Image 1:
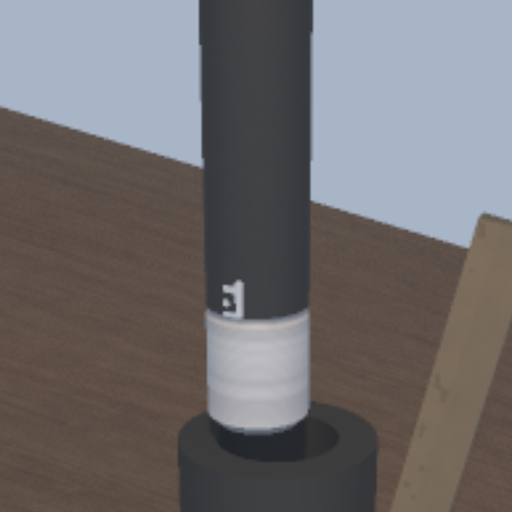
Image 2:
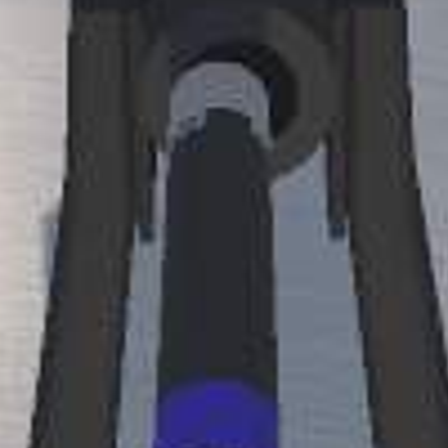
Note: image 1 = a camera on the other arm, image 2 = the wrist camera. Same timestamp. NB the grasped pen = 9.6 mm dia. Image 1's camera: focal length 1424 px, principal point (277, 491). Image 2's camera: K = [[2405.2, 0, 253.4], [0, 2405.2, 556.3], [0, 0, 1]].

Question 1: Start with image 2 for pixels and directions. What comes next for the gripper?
Shift the grasped pen 1.8 mm right. Then guide it straight in.
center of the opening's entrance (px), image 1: (277, 436)
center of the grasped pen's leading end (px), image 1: (258, 418)
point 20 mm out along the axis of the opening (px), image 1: (277, 234)
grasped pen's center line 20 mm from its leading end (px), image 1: (257, 213)
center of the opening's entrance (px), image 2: (238, 95)
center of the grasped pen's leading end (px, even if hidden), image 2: (219, 103)
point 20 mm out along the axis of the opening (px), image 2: (239, 185)
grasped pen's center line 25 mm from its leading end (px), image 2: (218, 219)
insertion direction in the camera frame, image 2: [-0.01, -0.56, 0.83]
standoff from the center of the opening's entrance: 1.9 mm
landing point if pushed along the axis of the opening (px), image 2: (219, 95)
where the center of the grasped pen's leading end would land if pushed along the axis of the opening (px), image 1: (258, 436)
